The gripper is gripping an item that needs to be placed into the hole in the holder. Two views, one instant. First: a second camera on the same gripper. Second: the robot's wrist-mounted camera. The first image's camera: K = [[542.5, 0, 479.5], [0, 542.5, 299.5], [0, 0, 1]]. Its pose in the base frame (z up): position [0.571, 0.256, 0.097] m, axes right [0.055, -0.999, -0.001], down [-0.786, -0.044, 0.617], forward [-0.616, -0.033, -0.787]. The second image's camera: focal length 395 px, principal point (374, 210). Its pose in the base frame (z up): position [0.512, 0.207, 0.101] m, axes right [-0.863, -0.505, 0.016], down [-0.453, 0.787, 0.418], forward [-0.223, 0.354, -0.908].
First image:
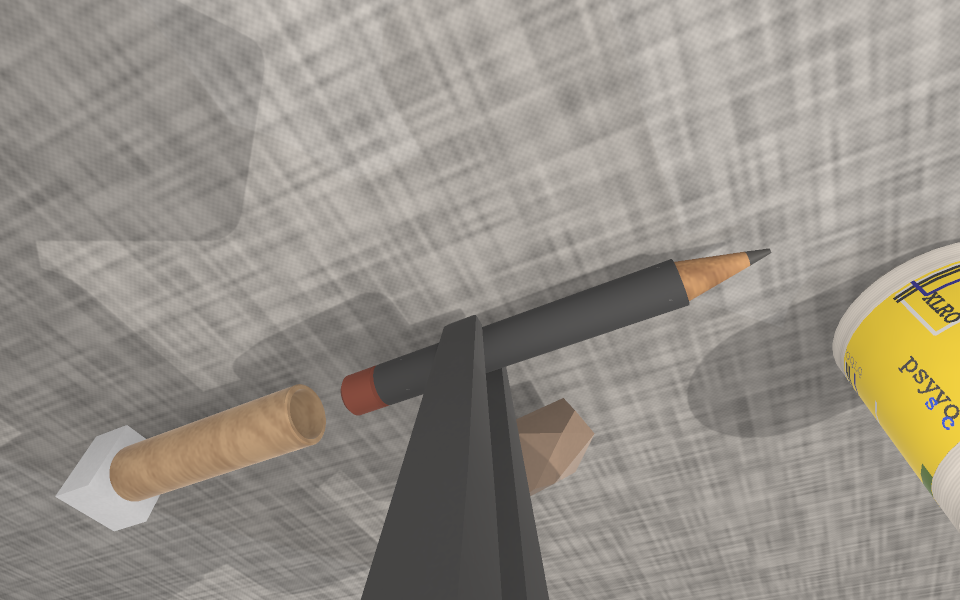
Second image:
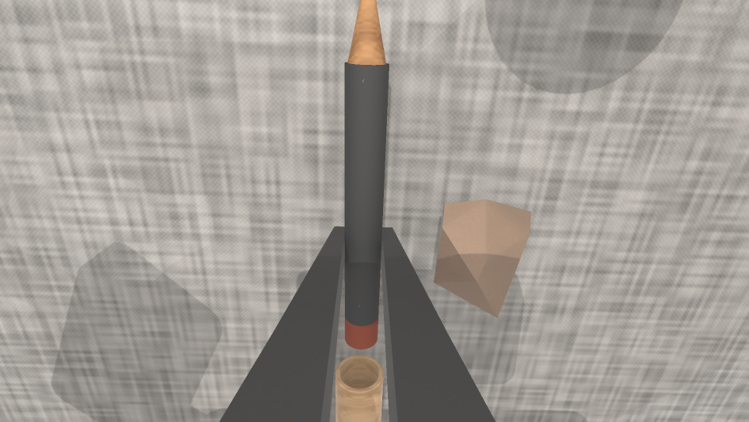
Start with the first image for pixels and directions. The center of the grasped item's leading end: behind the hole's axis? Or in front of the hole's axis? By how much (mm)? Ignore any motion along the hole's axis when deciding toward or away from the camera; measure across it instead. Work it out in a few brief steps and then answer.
The first image: leading end at (350, 396), hole at (307, 413)
The second image: leading end at (361, 339), hole at (359, 372)
Let g be the gap along the axis, d the offset away from the first image's camera, and s the offset downward in the first image
s ≈ -0.5 mm
In the first image it looks 10.5 mm out along the axis: 0.81 g + 0.58 d = 10.5
In the second image it looks 0.3 mm across the axis (right is positive): 0.65 d + 0.76 s = 0.3
Solving: g = 12.2 mm, d = 1.0 mm
=> Behind, 1.0 mm
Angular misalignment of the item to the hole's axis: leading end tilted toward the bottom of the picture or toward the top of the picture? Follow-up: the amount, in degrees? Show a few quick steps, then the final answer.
Leading end at (350, 396)
50 mm back along its center line: (544, 329)
If it were straight, that would be at (545, 329)
The difference has a component of 0.3 px toward the top of the picture
At about 4.65 px/mm, that's 0.3 / 4.65 = 0.1 mm
Its back end leans asin(0.1 / 50) = 0° that way
=> 0 degrees
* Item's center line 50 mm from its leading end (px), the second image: (364, 186)
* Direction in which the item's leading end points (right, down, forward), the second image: [-0.03, 0.91, 0.42]
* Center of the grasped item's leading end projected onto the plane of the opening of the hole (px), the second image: (360, 369)
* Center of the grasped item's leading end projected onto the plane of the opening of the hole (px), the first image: (309, 410)
